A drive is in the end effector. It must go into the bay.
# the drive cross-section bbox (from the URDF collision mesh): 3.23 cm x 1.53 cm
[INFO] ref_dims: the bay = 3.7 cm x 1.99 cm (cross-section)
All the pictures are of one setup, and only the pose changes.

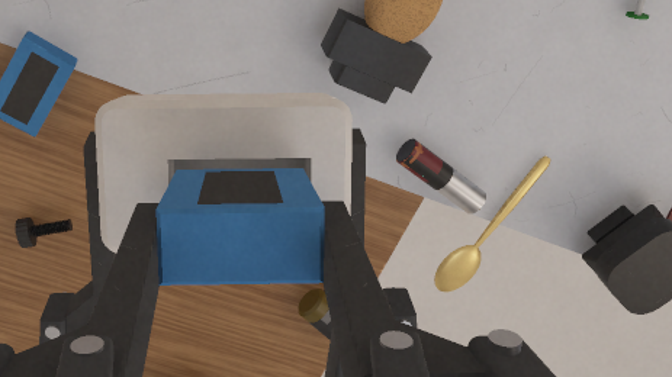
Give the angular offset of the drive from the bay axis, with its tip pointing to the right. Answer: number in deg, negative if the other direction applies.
0
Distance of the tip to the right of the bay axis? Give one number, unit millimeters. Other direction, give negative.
0.0
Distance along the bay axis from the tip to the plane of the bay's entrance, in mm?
Can't tell exactly when looking along the axis: about 0 to 6 mm. A side view would help.

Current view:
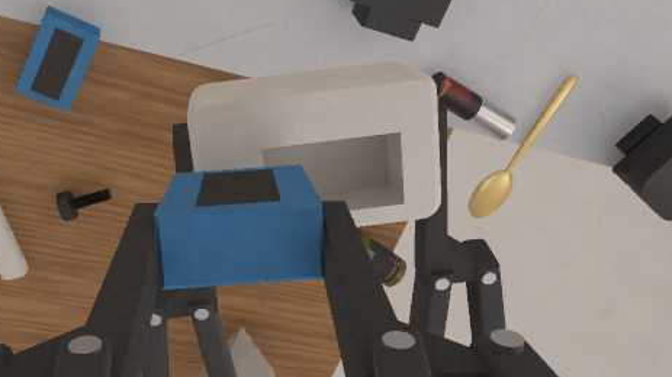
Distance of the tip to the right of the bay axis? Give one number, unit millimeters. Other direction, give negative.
-25.1
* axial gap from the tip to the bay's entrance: 7.0 mm

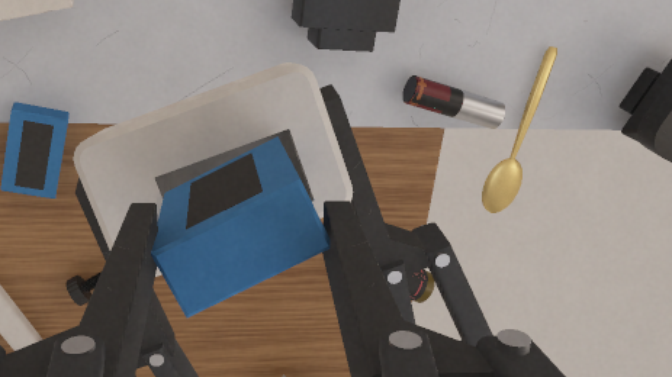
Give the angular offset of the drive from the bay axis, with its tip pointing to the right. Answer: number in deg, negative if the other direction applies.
-2
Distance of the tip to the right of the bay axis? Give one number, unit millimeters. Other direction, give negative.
-0.1
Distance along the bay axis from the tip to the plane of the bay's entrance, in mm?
Can't tell exactly when looking along the axis: about 0 to 6 mm. A side view would help.

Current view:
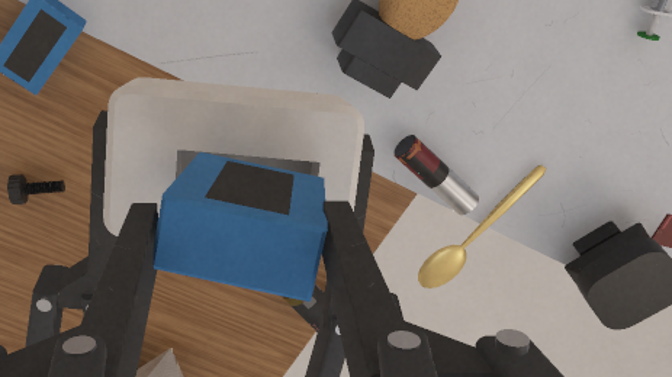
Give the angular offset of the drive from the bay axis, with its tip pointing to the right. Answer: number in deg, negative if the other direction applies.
5
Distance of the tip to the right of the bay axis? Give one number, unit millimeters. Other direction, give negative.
2.8
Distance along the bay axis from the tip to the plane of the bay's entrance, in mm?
Can't tell exactly when looking along the axis: about 0 to 7 mm. A side view would help.

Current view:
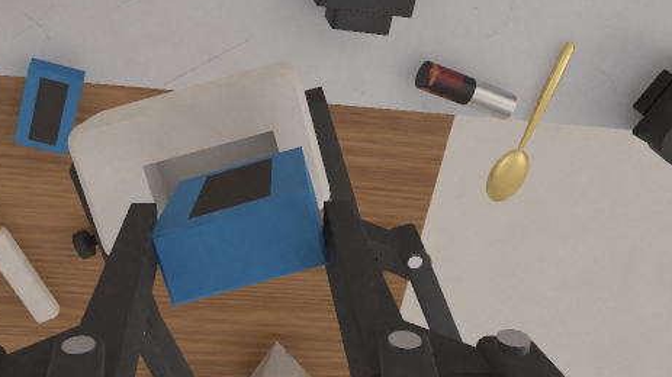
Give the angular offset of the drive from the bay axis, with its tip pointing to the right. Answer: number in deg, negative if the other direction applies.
0
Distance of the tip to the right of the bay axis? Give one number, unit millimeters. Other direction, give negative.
9.0
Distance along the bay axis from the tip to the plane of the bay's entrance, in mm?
Can't tell exactly when looking along the axis: about 0 to 17 mm. A side view would help.

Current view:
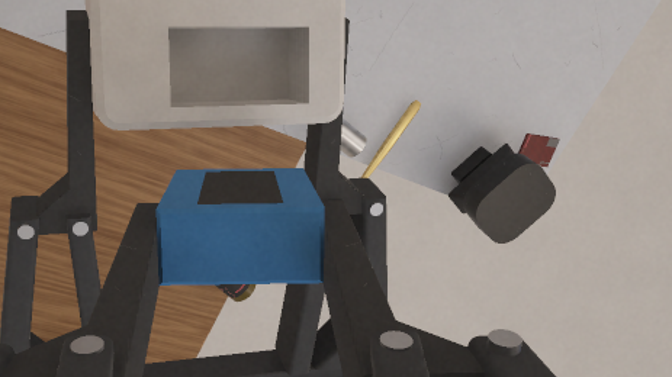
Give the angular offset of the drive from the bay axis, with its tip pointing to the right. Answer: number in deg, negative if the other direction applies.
14
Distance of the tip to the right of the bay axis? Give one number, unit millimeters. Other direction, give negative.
-1.8
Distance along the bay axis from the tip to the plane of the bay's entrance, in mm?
Can't tell exactly when looking along the axis: about 0 to 11 mm. A side view would help.

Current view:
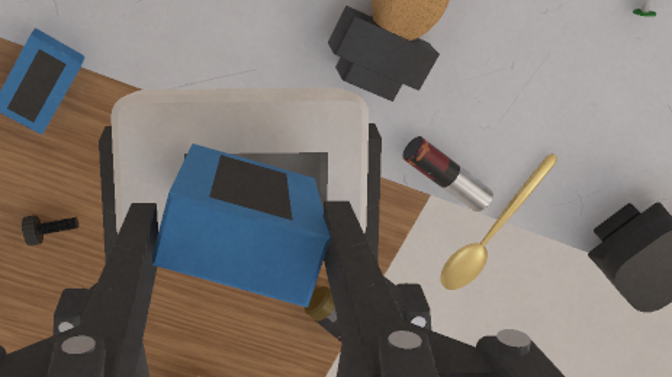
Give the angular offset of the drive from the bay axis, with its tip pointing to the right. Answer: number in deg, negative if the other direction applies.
2
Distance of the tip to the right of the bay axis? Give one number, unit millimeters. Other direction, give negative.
-2.8
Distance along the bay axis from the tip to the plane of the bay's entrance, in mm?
Can't tell exactly when looking along the axis: about 0 to 6 mm. A side view would help.
